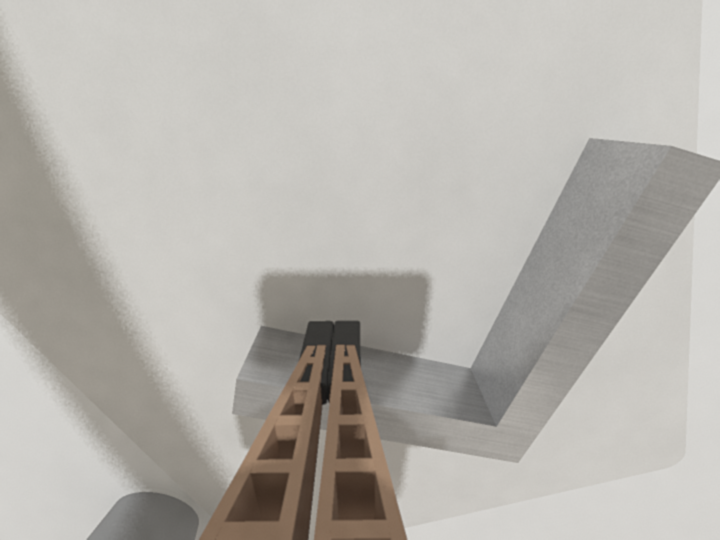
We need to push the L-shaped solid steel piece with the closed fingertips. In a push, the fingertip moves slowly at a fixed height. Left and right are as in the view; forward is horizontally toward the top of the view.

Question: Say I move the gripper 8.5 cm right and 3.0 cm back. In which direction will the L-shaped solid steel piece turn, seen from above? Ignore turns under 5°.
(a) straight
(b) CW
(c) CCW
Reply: a

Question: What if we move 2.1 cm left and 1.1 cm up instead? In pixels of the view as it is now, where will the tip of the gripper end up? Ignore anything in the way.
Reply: [270, 348]

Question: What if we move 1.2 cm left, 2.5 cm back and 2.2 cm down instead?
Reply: [313, 344]
